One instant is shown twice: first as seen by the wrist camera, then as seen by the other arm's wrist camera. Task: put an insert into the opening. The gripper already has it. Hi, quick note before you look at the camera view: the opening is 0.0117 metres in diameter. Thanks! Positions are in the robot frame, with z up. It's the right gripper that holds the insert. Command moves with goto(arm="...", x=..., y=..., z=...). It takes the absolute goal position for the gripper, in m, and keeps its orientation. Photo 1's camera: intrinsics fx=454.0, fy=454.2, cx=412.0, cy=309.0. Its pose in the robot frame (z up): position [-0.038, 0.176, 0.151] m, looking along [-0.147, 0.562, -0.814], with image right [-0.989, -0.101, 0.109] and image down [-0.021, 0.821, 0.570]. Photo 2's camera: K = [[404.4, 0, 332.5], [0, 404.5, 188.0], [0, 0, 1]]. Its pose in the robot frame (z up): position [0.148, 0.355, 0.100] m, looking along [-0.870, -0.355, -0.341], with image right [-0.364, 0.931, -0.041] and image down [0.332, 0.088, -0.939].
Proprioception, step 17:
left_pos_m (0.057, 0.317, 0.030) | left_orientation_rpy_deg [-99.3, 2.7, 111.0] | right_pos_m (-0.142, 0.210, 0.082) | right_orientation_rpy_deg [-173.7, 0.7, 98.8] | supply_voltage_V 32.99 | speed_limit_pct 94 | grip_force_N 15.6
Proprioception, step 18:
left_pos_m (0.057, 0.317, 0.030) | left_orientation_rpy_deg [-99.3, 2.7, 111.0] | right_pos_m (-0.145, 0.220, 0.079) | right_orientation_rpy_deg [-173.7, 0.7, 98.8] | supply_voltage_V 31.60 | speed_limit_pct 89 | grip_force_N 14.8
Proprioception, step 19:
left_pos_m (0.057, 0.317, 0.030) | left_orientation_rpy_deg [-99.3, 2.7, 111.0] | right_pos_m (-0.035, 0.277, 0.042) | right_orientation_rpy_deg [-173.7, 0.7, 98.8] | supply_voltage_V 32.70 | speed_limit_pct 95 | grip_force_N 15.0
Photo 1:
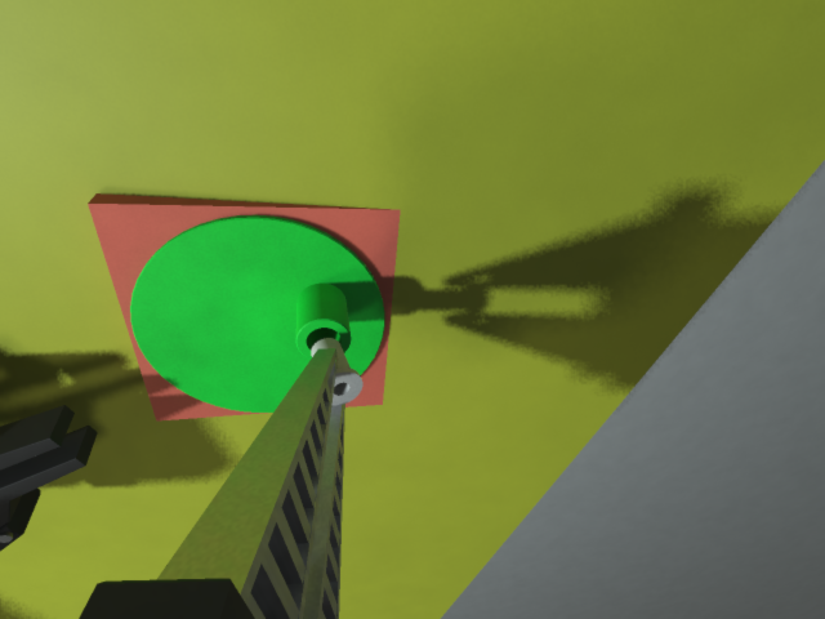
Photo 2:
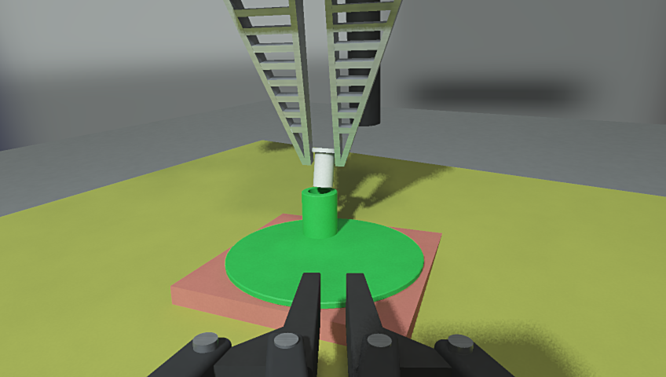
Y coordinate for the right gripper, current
0.277
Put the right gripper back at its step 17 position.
goto(arm="right", x=-0.142, y=0.210, z=0.082)
